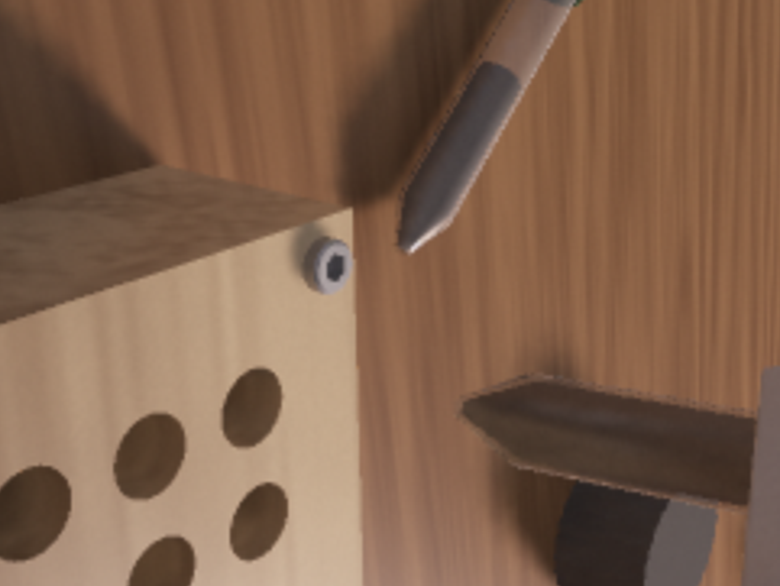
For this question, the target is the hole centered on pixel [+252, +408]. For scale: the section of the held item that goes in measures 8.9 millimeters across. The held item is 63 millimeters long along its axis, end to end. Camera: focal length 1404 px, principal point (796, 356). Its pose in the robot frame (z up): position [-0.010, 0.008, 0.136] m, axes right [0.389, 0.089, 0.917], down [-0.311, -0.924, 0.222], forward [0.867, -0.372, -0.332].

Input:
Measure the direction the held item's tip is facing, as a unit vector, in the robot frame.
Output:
[0.11, -0.13, -0.99]
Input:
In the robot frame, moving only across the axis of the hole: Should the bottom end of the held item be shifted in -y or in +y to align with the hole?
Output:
-y
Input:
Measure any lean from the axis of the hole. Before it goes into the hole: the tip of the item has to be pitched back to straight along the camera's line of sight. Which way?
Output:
Toward the lens
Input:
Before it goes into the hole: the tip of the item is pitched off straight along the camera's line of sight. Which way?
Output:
Away from the lens
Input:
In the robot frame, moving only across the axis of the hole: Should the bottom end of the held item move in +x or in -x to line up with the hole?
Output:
+x
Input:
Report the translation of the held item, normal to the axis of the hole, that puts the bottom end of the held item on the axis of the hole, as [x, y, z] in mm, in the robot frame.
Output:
[8.1, -11.8, 0.0]
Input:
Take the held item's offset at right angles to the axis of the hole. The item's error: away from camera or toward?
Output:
Toward the camera.
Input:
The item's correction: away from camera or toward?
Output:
Away from the camera.
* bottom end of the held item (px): (462, 407)
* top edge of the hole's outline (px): (266, 368)
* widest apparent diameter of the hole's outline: 85 px
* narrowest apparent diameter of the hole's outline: 56 px
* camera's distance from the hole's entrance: 16.9 cm
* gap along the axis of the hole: 34 mm
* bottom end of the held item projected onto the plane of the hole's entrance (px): (190, 331)
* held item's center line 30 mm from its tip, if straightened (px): (744, 486)
